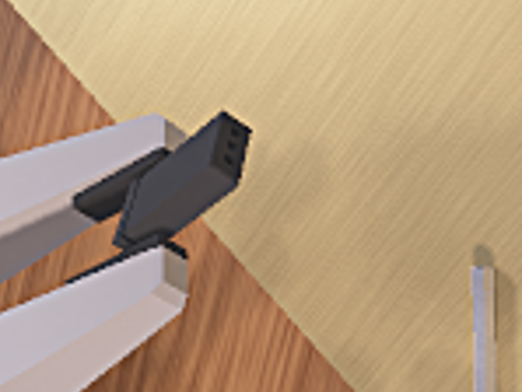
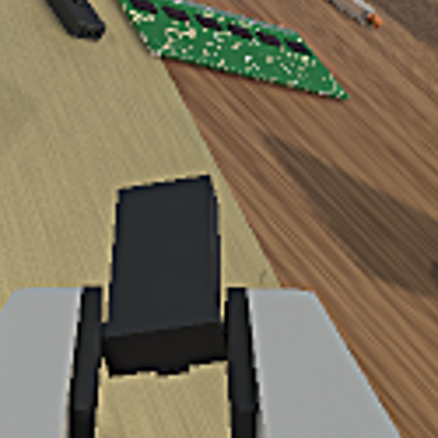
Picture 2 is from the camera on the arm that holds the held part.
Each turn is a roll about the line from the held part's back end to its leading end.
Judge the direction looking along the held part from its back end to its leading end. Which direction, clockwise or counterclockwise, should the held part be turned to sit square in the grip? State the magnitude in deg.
13.2 degrees clockwise

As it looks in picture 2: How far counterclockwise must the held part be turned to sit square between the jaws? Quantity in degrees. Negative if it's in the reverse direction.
-13.2

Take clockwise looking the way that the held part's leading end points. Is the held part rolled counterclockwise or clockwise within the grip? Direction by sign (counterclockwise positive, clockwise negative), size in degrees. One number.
13.2
